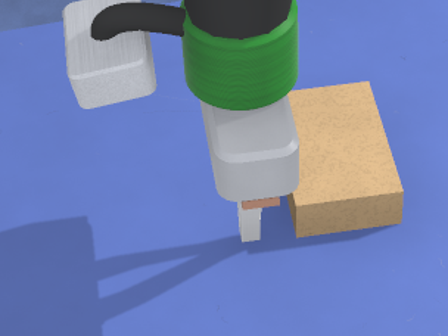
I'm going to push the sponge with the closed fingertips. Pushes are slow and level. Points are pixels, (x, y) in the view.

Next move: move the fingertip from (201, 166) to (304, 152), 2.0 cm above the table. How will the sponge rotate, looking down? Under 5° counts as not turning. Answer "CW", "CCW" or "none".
none
